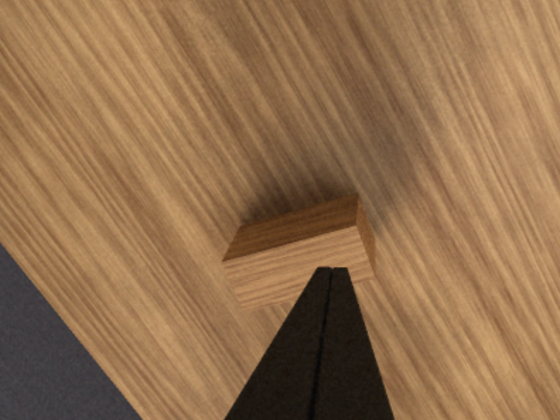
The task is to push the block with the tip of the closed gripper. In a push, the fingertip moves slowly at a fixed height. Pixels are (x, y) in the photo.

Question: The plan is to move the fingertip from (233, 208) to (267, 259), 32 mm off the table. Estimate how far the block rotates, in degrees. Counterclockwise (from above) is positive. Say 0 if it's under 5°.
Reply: 19
